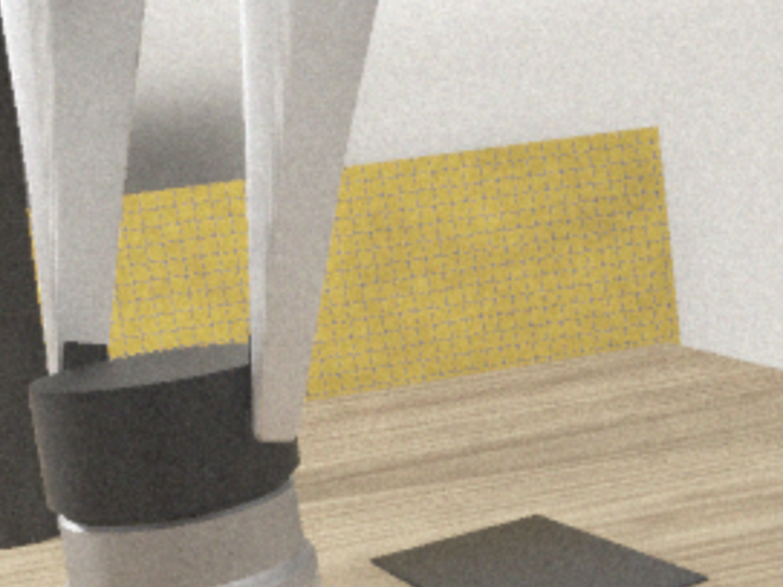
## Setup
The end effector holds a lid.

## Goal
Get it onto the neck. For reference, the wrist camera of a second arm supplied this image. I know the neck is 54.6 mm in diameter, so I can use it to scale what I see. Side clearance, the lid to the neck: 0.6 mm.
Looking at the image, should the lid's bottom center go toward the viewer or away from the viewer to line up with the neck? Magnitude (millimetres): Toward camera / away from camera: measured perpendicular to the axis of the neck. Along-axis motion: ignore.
Unclear from this view: somewhere between 9.0 mm toward and 4.0 mm away. A closer look or another angle would help.
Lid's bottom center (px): (176, 481)
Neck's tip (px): (177, 491)
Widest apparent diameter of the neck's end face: 230 px
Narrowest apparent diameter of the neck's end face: 51 px
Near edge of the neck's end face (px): (182, 519)
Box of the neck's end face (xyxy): [63, 462, 289, 526]
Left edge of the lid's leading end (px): (48, 503)
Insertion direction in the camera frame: [0.13, 0.98, 0.12]
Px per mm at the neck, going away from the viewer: 1.0
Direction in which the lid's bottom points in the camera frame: [0.13, 0.98, 0.12]
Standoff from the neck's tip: 2.6 mm
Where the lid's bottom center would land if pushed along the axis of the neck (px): (177, 491)
